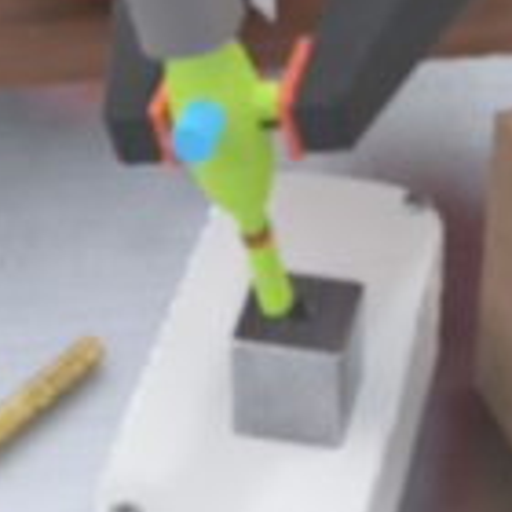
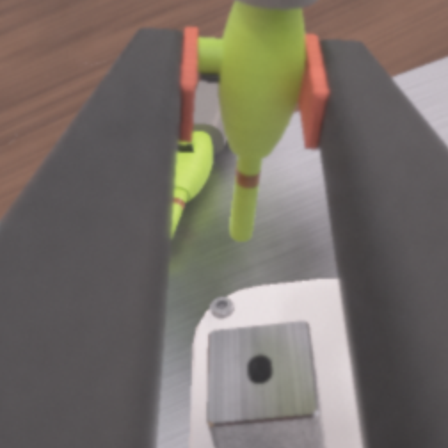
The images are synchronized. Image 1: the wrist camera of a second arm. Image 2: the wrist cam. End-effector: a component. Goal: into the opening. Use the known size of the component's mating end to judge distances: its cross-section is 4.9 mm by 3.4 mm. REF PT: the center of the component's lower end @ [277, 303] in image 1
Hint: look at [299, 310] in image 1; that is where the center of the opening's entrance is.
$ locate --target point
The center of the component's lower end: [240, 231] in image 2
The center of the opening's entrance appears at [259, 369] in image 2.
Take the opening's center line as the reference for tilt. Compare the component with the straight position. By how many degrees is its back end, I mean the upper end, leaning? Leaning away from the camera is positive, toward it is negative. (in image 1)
+3°
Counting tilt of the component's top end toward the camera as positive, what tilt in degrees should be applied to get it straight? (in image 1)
3°
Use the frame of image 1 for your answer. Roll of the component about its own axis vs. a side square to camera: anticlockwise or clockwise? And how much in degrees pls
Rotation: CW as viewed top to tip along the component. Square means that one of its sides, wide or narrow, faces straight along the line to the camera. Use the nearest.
Hard to tell from this view: somewhere between 42° clockwise and 4° clockwise. A closer look or another angle would help.
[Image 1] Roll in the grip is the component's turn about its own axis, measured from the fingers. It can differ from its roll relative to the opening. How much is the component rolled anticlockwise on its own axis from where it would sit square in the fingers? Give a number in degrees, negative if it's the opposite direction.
0
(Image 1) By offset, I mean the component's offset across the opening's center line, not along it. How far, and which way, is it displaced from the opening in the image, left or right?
2.8 mm left
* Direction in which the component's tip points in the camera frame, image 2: [-0.06, 0.79, 0.61]
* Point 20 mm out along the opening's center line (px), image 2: [238, 271]
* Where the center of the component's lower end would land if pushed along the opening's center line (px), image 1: [278, 382]
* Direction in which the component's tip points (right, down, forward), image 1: [0.15, 0.75, 0.64]
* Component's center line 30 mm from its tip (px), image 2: [262, 54]
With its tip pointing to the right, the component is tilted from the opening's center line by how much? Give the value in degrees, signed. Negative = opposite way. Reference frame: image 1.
+13
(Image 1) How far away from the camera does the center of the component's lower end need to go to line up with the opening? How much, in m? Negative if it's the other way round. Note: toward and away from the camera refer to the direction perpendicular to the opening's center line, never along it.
+0.0149
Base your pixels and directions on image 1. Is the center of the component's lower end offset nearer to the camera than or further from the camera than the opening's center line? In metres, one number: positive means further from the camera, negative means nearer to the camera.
-0.0149
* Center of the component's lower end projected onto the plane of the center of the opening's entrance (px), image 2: [253, 291]
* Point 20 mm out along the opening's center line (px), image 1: [299, 189]
